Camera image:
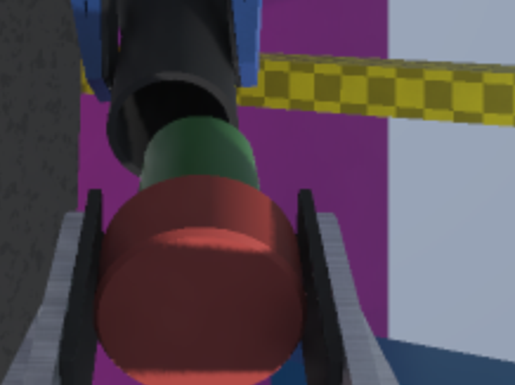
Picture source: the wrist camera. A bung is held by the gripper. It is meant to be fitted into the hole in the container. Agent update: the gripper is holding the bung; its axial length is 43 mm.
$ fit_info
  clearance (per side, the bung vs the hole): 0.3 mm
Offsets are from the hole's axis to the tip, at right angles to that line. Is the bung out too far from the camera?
No
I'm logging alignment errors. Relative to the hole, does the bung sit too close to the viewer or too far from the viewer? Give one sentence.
It sits too close to the viewer.
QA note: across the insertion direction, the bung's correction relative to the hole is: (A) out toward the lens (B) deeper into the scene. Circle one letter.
B
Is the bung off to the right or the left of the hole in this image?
The right
